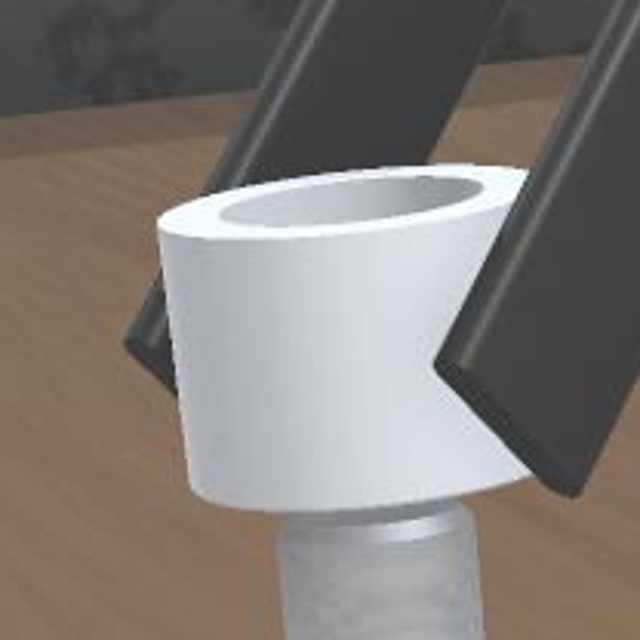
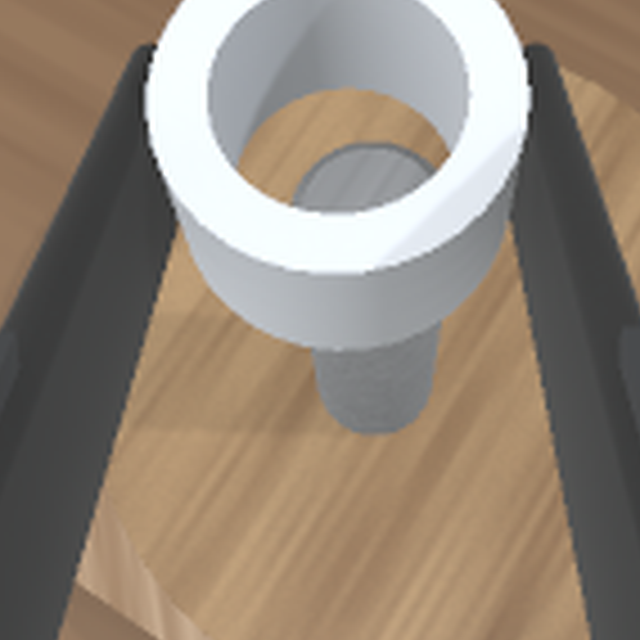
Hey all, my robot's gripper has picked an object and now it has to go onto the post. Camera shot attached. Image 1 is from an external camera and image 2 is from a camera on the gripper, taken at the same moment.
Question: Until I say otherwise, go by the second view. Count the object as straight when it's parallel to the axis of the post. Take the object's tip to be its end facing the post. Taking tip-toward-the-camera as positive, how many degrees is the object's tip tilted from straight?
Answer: 2 degrees
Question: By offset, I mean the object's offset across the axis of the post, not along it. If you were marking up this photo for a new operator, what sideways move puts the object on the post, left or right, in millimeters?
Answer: Right, 2.2 mm
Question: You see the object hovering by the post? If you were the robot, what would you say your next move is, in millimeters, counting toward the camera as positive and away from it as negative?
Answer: +1.1 mm
